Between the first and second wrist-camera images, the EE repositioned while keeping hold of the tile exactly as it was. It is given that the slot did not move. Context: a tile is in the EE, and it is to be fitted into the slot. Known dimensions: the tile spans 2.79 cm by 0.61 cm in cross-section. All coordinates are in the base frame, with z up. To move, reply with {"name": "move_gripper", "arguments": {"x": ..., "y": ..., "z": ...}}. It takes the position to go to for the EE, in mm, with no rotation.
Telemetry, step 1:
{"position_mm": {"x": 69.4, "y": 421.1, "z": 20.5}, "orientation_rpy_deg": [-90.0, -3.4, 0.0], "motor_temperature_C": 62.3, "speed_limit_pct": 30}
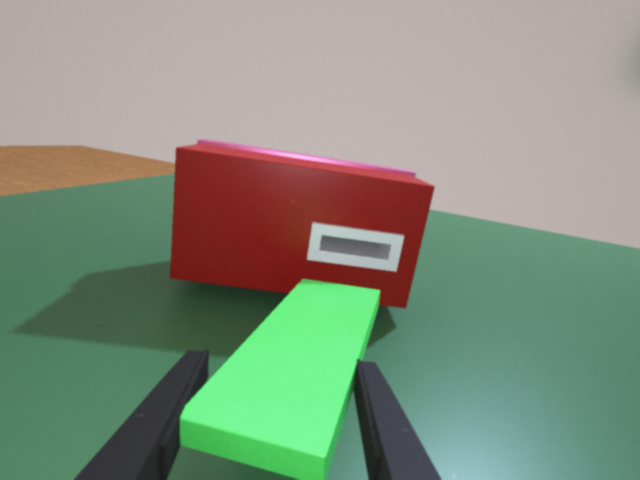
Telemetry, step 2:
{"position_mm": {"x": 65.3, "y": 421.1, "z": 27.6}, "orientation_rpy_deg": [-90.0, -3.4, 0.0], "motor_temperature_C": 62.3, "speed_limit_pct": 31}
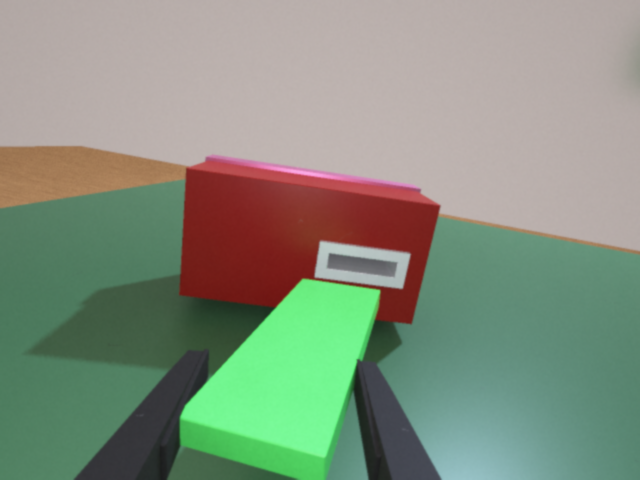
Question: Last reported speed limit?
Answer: 31%
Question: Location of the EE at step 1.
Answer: {"x": 69.4, "y": 421.1, "z": 20.5}
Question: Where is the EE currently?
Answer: {"x": 65.3, "y": 421.1, "z": 27.6}
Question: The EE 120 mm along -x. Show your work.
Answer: Now at {"x": 65.3, "y": 421.1, "z": 27.6}
Move by {"x": -120.0, "y": 0.0, "z": 0.0}
x: 65.3 - 120.0 = -54.7
y: 421.1 + 0.0 = 421.1
z: 27.6 + 0.0 = 27.6
Answer: {"name": "move_gripper", "arguments": {"x": -54.7, "y": 421.1, "z": 27.6}}
